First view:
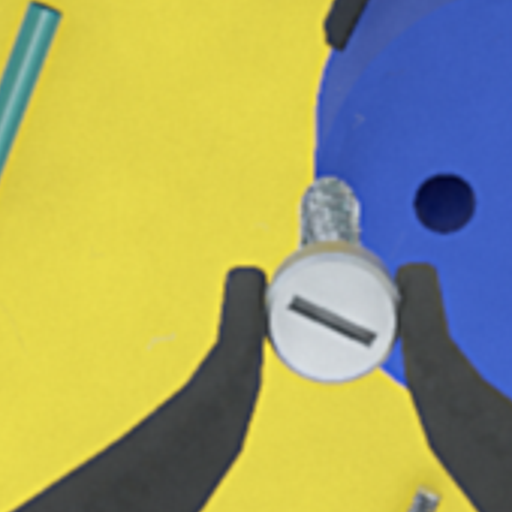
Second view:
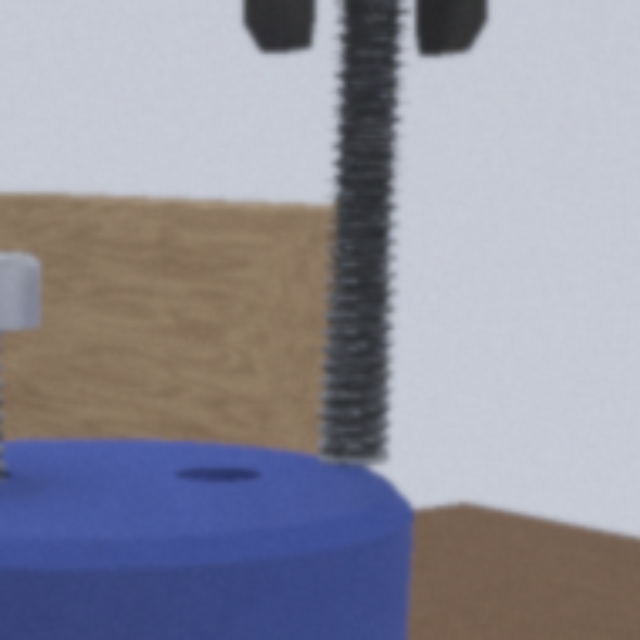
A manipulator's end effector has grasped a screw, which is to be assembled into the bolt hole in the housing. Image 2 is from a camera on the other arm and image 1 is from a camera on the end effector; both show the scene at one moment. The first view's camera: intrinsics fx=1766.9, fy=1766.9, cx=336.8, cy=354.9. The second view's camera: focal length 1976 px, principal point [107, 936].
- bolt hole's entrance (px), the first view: [444, 203]
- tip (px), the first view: [328, 204]
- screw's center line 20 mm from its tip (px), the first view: [330, 254]
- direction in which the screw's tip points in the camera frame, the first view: [-0.01, -0.31, 0.95]
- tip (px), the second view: [352, 461]
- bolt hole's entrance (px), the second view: [218, 474]
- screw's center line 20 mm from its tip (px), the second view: [364, 189]
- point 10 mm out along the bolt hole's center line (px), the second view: [220, 337]
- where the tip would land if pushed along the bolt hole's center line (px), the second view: [352, 463]
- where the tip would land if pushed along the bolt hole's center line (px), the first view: [328, 204]

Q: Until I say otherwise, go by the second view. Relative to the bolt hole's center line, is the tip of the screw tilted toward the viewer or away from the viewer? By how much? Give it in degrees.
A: away, 0.2°

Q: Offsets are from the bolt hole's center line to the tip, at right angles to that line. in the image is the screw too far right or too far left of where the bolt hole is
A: too far right

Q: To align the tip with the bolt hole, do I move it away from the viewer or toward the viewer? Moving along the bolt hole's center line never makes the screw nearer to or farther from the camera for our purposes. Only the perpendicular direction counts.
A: toward

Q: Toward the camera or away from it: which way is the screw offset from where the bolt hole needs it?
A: Away
